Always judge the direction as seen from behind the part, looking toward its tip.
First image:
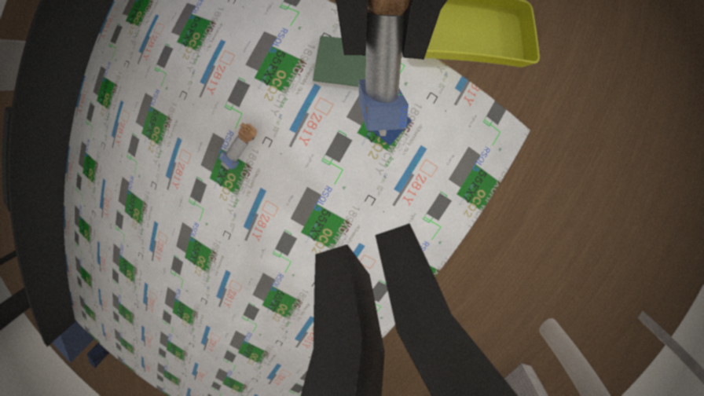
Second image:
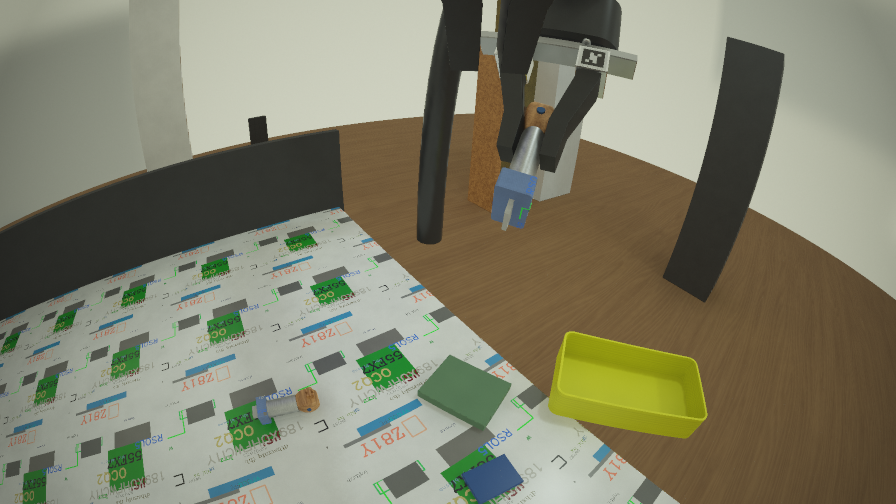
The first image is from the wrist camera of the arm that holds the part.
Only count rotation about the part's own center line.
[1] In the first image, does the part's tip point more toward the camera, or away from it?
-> Away

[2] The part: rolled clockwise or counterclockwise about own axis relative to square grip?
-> Counterclockwise
